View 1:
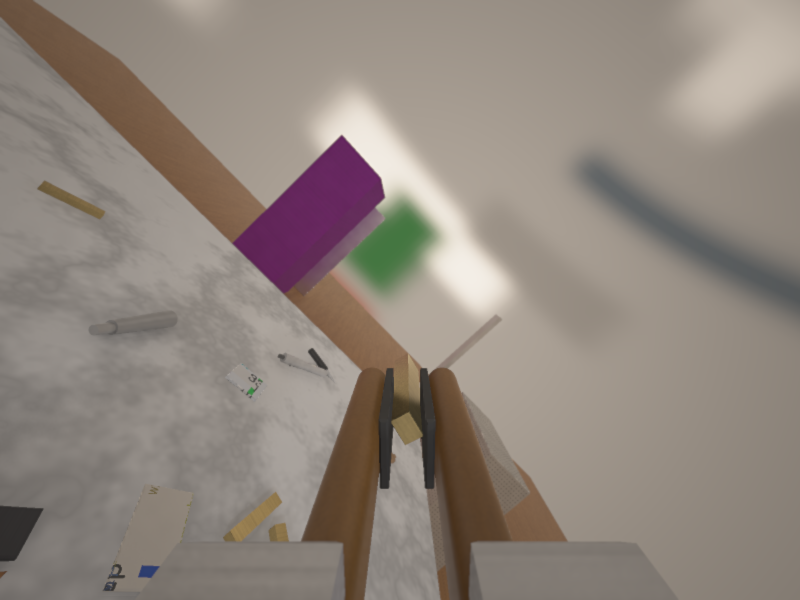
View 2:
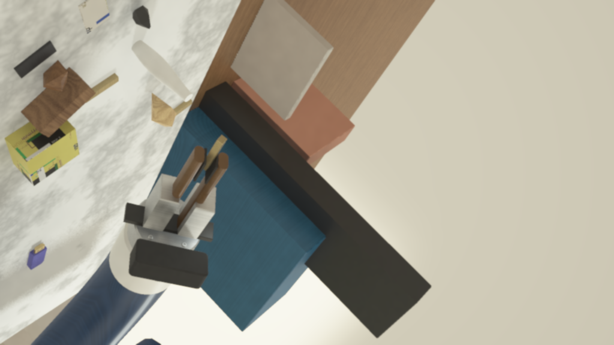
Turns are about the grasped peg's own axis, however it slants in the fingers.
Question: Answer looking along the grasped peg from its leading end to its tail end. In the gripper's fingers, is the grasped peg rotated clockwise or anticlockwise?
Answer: clockwise
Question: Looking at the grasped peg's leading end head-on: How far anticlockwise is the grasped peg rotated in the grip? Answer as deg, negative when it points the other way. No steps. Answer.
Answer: -29
